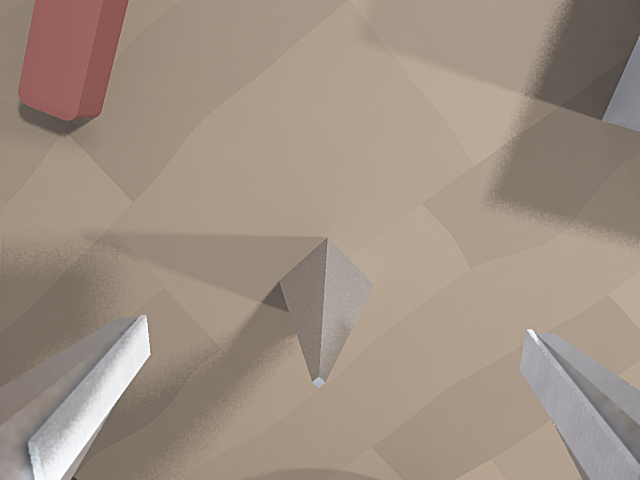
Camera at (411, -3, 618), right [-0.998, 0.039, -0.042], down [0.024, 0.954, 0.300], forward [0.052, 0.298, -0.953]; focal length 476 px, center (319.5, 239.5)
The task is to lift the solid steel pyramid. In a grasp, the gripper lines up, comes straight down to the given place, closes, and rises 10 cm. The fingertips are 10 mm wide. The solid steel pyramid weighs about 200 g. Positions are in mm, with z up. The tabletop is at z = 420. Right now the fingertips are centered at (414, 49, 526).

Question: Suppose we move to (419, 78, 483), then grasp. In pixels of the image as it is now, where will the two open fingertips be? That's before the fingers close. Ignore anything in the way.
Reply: (197, 351) and (449, 361)

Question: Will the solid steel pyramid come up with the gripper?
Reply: Yes

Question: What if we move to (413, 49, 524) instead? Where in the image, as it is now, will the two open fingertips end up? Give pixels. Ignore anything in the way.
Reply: (153, 330) and (520, 344)
